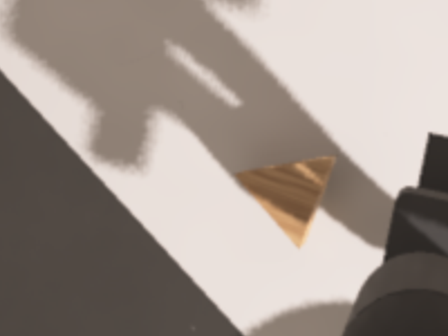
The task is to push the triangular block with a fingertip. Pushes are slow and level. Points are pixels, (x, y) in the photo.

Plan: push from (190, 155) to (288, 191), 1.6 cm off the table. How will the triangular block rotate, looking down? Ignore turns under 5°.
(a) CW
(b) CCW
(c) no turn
c

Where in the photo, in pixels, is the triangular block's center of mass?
(292, 191)
